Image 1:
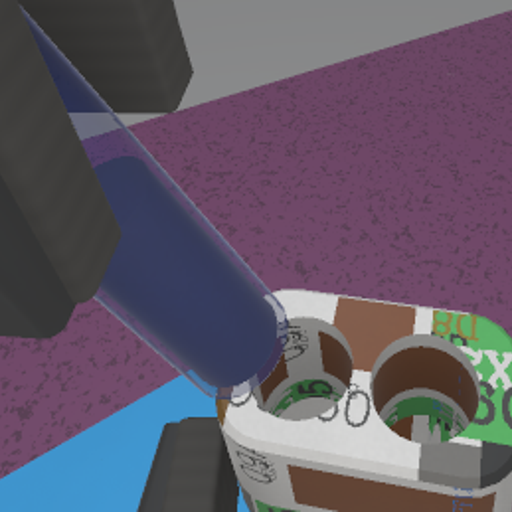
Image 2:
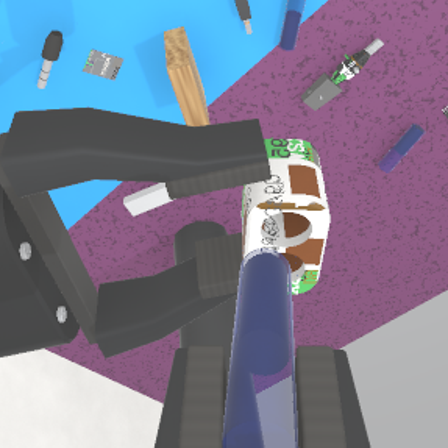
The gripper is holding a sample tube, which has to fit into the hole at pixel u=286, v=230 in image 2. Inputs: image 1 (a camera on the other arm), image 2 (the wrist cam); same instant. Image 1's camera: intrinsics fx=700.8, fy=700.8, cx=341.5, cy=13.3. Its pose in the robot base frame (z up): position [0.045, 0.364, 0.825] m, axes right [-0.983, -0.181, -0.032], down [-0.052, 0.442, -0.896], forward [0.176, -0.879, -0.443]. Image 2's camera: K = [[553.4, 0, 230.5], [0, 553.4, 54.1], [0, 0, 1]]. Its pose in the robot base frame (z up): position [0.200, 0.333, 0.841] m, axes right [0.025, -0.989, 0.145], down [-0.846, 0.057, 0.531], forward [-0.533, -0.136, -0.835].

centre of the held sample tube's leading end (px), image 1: (242, 346)
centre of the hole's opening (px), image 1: (300, 365)
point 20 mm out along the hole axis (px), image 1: (286, 284)
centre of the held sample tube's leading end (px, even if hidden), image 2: (265, 268)
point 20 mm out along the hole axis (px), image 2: (292, 289)
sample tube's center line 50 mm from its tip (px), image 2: (260, 428)
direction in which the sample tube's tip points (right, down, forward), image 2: [0.08, -0.21, 0.97]
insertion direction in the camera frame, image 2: [0.00, -0.53, 0.85]
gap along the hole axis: 16.9 mm
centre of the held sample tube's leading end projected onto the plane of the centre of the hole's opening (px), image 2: (262, 220)
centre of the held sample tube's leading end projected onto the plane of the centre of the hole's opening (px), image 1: (259, 412)
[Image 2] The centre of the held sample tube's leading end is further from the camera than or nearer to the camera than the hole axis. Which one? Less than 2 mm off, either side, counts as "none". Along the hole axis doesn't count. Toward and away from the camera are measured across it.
nearer
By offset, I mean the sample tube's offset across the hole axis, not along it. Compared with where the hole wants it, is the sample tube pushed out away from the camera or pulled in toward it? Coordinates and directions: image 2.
Pulled in
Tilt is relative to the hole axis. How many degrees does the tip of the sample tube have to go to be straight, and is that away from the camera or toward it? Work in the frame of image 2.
20°, toward the camera
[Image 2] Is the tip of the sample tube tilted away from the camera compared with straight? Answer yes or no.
yes
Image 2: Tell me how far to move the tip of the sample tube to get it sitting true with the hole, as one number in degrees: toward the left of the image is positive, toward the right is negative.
3°
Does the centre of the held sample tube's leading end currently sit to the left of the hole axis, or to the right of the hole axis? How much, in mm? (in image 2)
left, 6.9 mm
